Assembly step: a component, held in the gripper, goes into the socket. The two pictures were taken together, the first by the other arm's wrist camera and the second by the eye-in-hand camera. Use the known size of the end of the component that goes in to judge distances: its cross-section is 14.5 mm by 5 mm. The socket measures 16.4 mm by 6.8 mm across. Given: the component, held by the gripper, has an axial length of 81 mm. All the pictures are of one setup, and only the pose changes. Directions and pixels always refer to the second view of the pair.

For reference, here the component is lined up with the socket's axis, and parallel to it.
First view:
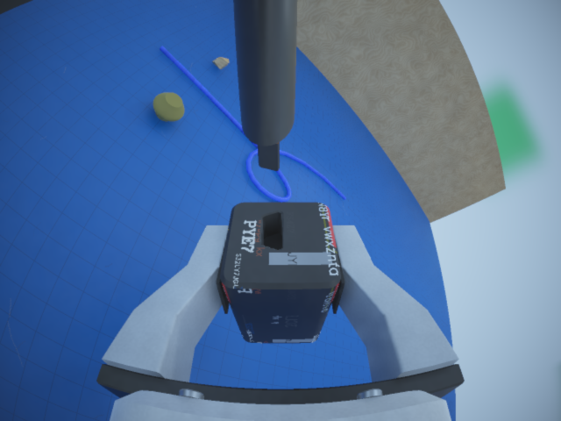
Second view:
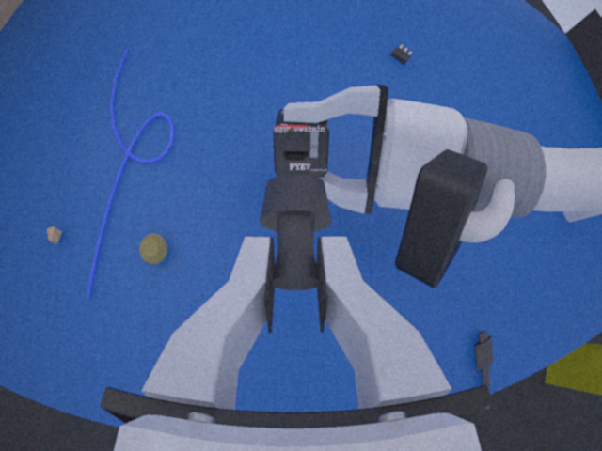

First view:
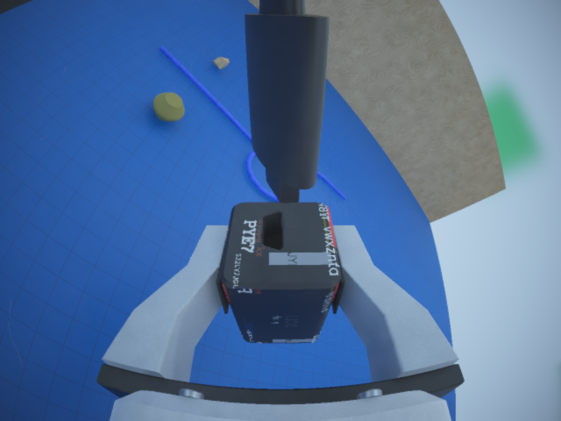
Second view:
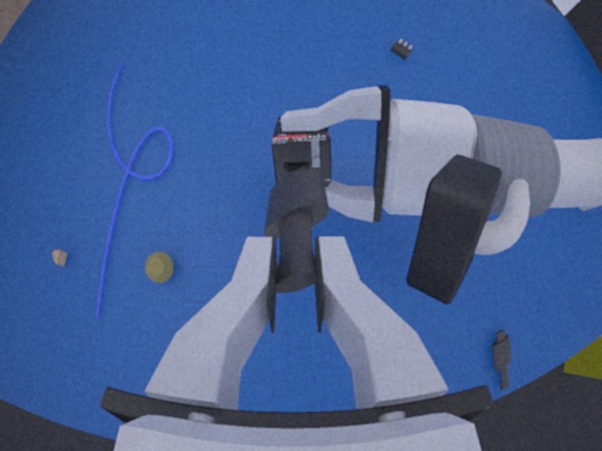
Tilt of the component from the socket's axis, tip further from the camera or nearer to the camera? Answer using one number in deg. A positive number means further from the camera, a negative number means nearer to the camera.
0

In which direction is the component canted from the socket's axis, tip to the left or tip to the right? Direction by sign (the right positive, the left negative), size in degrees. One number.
0

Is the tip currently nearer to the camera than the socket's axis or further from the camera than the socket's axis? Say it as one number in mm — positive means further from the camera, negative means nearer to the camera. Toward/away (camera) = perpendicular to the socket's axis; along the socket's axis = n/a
-2.7

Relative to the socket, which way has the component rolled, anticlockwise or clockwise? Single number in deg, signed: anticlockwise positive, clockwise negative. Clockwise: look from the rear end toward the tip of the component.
+24
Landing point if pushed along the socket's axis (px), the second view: [295, 163]
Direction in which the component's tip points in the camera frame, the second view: [-0.02, -0.58, 0.81]
